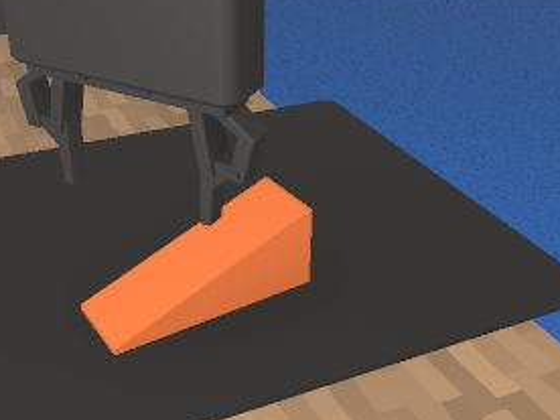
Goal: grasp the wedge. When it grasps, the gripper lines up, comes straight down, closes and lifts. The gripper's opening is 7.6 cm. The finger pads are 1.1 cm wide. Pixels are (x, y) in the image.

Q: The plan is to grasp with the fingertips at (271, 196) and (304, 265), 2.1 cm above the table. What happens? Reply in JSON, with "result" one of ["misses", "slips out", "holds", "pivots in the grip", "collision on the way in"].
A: {"result": "slips out"}
